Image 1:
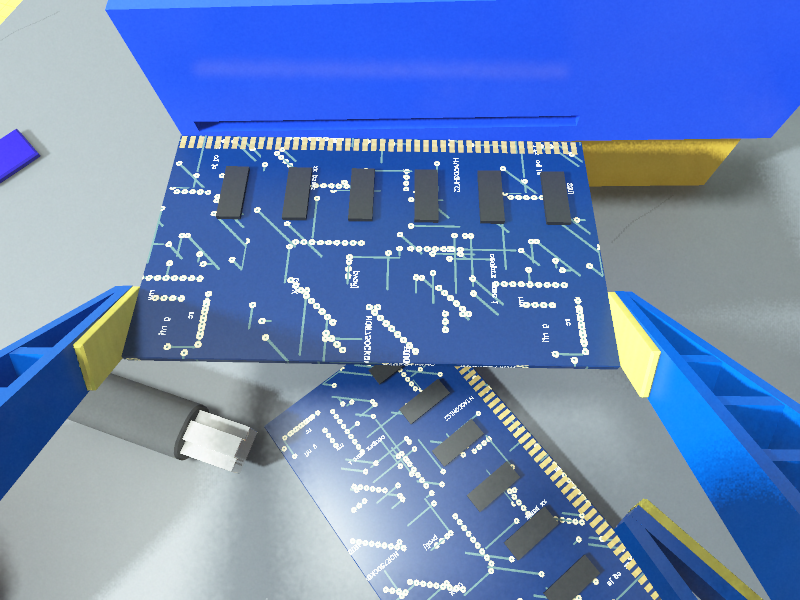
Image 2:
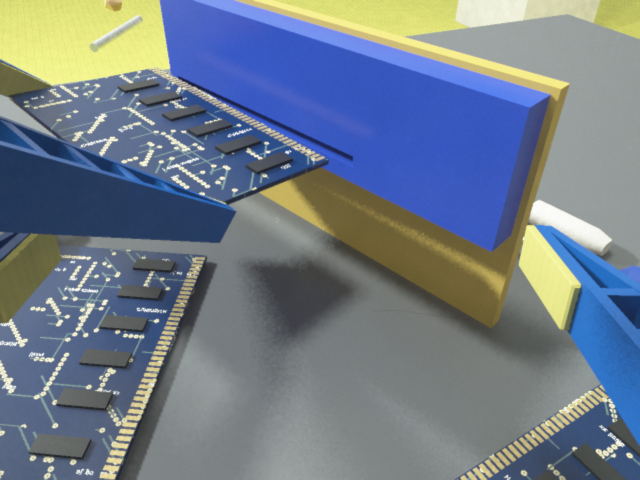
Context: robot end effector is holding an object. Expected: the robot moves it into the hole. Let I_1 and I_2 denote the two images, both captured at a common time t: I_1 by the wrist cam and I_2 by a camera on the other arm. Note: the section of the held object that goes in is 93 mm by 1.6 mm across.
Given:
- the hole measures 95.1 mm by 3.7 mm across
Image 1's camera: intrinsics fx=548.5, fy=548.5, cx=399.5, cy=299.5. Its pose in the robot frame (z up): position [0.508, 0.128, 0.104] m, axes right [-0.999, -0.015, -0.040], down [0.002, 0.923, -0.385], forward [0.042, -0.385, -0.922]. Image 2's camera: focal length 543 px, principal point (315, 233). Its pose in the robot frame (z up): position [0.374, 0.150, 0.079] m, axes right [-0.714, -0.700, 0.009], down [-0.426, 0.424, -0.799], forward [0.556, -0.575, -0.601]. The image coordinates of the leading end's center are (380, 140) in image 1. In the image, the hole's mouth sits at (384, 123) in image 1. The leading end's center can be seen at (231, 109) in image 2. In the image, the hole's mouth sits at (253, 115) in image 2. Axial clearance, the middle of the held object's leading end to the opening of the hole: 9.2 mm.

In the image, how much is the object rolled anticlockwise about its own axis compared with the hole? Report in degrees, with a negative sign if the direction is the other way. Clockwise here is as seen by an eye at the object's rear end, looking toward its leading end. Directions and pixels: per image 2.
-2
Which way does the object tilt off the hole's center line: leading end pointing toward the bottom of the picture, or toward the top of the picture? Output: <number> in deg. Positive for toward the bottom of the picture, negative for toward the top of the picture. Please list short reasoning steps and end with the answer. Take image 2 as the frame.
Leading end at (231, 109)
50 mm back along its center line: (94, 146)
If it were straight, that would be at (97, 159)
The difference has a component of 12.7 px toward the top of the picture
At about 3.59 px/mm, that's 12.7 / 3.59 = 3.5 mm
Its rear end leans asin(3.5 / 50) = 4° that way, so its leading end points toward the bottom of the picture
Final answer: 4
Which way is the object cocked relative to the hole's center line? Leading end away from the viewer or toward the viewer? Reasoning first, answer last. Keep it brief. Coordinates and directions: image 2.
If it were straight, the object would be seen about 57° from end-on
It's seen about 55° from end-on
Its rear end leans 57 - 55 = 2° toward the viewer, so its leading end points away from the viewer
Final answer: away
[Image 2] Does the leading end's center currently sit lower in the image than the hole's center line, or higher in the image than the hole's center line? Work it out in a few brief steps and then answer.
Leading end at (231, 109), hole at (253, 115)
Gap along the axis ≈ 9.2 mm
Pushed straight in, it lands at (252, 101)
Its miss has a component of 13.3 px toward the top of the picture
Scale that way ≈ 2.88 px/mm
Offset = 13.3 / 2.88 = 4.6 mm
Final answer: higher
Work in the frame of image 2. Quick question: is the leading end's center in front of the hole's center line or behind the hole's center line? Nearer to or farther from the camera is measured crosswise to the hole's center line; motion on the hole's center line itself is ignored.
in front
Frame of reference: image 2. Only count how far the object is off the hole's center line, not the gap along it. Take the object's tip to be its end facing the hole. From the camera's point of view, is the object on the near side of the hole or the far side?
The near side.
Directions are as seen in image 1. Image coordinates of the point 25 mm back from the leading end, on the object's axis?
(376, 229)
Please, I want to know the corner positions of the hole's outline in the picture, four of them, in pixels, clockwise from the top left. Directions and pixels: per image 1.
(195, 121), (578, 115), (574, 126), (200, 131)
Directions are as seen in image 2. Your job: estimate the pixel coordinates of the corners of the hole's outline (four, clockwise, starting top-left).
(178, 75), (352, 156), (351, 166), (179, 84)
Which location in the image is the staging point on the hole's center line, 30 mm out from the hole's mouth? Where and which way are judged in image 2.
(183, 142)
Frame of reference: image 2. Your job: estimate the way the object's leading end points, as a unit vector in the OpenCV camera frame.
[0.70, -0.36, 0.62]
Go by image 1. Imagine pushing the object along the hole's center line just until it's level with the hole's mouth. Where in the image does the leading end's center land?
(381, 109)
